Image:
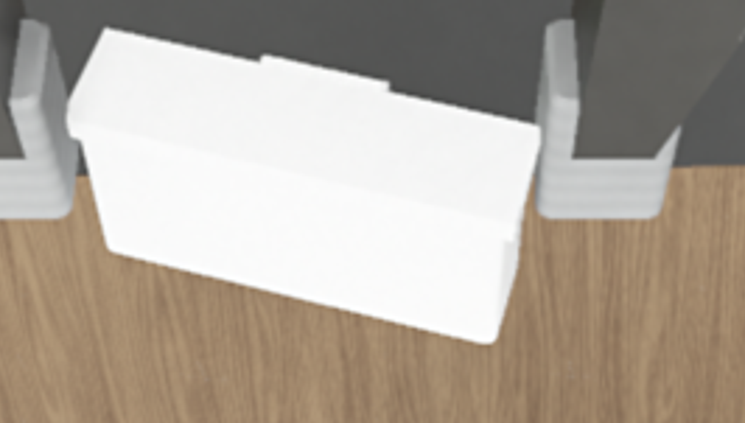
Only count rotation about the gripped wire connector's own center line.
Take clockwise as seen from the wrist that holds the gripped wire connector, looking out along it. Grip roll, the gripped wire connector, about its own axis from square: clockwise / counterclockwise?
clockwise

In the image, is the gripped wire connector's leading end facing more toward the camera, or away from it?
away
